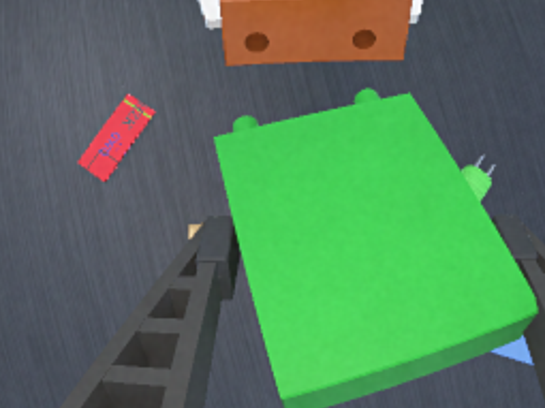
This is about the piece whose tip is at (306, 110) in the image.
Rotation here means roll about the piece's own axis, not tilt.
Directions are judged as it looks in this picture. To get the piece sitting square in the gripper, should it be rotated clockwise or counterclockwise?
Clockwise
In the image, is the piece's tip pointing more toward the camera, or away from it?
Away
